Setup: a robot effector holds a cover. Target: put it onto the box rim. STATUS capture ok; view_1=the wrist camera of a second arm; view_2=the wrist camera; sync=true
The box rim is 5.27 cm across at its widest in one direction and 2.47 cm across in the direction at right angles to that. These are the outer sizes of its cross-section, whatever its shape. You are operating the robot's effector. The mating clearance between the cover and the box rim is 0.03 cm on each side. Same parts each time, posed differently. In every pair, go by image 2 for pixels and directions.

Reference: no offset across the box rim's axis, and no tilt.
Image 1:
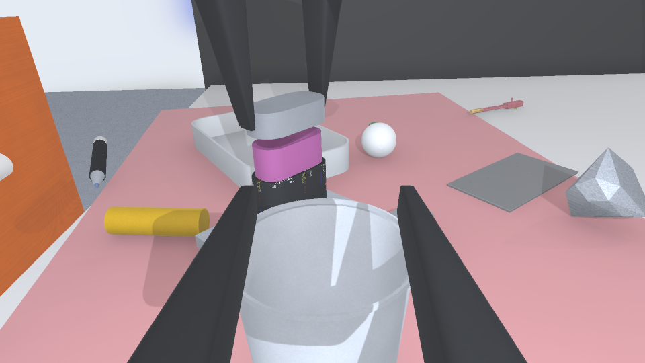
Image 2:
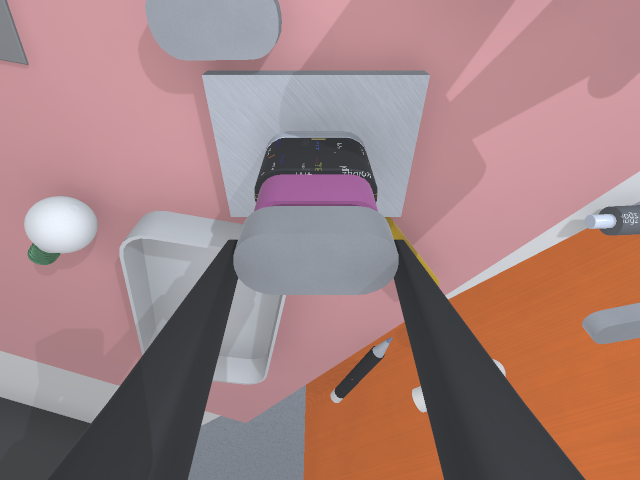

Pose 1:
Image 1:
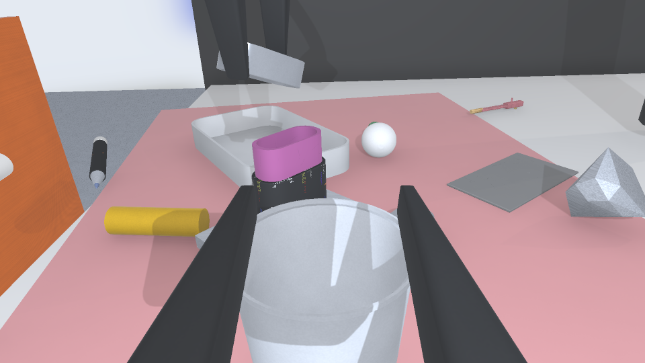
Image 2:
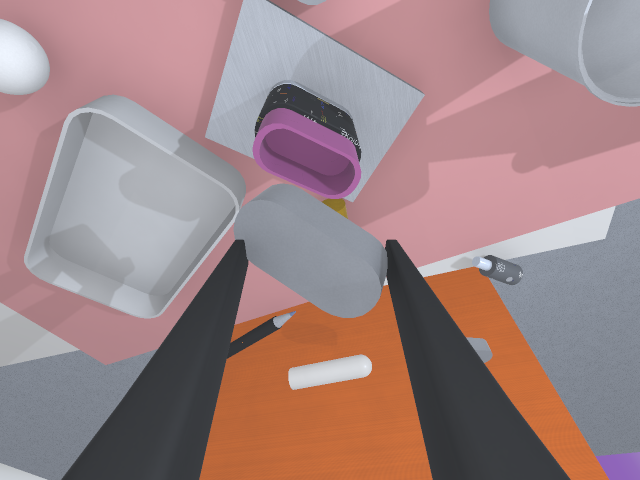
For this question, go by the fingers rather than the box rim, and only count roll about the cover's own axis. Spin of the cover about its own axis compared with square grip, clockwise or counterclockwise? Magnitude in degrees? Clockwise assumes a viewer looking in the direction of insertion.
27 deg clockwise
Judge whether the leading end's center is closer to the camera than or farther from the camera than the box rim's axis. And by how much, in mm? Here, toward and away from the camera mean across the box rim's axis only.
13.6 mm farther
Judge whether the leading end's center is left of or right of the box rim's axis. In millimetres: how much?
5.2 mm right

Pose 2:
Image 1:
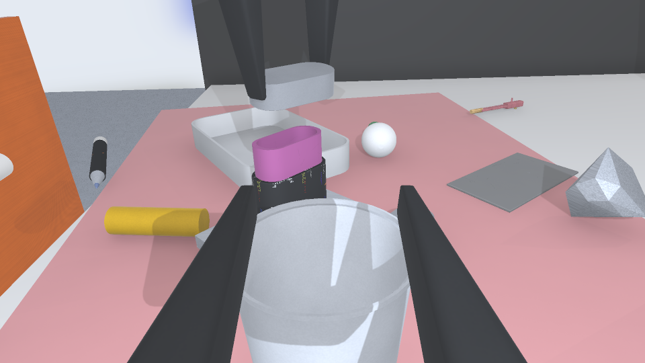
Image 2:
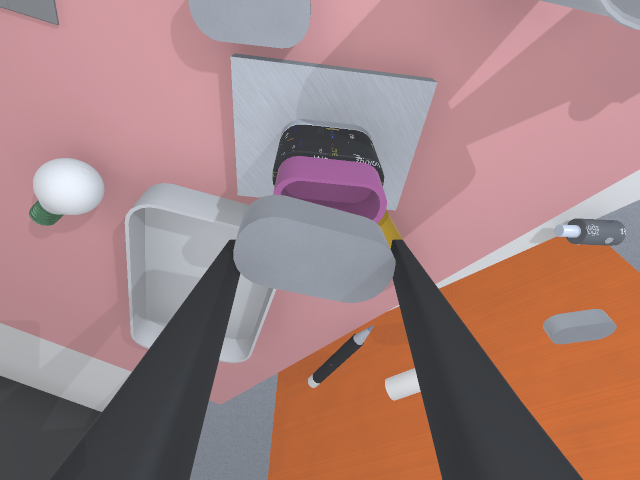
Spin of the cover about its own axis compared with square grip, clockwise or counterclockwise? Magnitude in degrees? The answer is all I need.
18 deg clockwise
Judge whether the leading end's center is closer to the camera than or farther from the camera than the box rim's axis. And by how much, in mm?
0.7 mm closer
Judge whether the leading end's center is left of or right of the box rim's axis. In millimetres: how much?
7.0 mm left
